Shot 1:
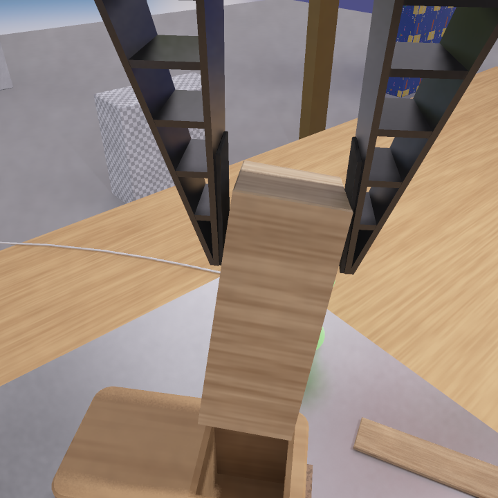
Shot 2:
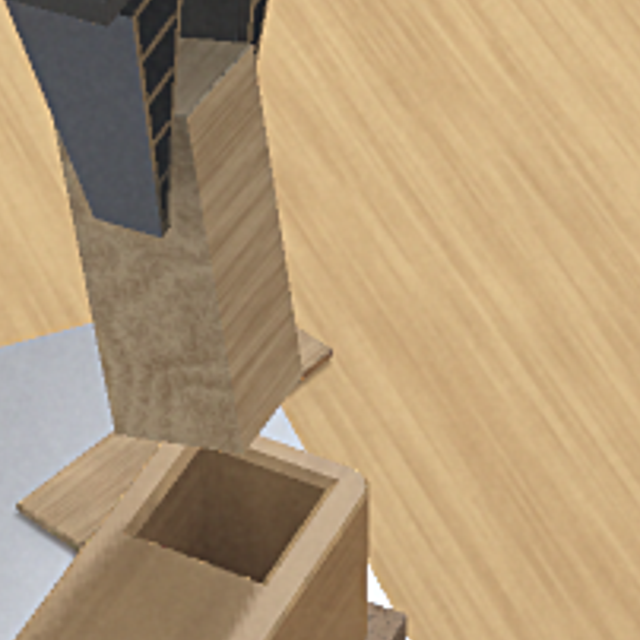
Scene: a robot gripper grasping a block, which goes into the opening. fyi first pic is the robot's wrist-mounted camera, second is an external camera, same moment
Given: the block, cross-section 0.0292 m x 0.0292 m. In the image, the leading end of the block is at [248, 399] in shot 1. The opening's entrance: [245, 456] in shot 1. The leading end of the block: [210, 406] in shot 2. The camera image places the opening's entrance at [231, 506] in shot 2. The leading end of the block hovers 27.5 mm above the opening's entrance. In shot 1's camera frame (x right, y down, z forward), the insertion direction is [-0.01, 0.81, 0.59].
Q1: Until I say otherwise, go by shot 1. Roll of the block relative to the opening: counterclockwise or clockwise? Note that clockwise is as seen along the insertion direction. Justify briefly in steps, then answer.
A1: Across its lower end, its midline runs from [206, 392] to [289, 407]
Matched to the opening, that would run from [206, 390] to [289, 408]
So it's rolled about 3° counterclockwise
So: Counterclockwise
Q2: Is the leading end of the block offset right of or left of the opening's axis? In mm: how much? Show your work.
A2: Lower end at [248, 399], opening at [245, 456]
Gap along the axis ≈ 27.5 mm
Pushed straight in, it lands at [247, 445]
Its miss has a component of 2.0 px right
Scale that way ≈ 2.73 px/mm
Offset = 2.0 / 2.73 = 0.7 mm
So: 0.7 mm right
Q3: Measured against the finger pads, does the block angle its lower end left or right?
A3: Left
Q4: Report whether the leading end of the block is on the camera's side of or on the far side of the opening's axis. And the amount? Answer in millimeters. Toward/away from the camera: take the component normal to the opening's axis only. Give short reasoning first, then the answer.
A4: Shot 1: lower end at [248, 399], opening at [245, 456]
Shot 2: lower end at [210, 406], opening at [231, 506]
Let g be the gap along the axis, d the offset away from shot 1's camera, and s the offset to the right in shot 1
s ≈ 0.8 mm
In shot 1 it looks 17.5 mm out along the axis: 0.5 g + 0.87 d = 17.5
In shot 2 it looks 20.5 mm out along the axis: 0.69 g + 0.25 d + 0.68 s = 20.5
Solving: g = 27.3 mm, d = 4.4 mm
So: 4.4 mm to the far side
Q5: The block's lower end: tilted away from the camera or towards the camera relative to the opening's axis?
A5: Towards
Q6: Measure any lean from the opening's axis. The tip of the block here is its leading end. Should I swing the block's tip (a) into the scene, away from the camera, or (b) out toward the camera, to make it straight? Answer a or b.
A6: a
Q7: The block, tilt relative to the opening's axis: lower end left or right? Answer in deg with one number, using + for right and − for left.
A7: -8
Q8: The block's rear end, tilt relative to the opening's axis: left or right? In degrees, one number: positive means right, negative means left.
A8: 8
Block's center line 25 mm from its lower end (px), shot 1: [260, 339]
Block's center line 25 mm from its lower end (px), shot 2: [192, 302]
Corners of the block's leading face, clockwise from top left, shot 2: [178, 360], [301, 377], [243, 454], [118, 435]
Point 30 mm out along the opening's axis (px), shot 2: [228, 404]
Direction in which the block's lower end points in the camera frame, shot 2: [0.13, 0.79, 0.60]
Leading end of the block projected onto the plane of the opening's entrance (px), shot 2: [213, 499]
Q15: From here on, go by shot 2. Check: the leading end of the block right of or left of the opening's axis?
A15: Left
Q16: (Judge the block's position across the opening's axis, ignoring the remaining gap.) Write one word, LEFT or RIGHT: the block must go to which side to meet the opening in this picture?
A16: RIGHT
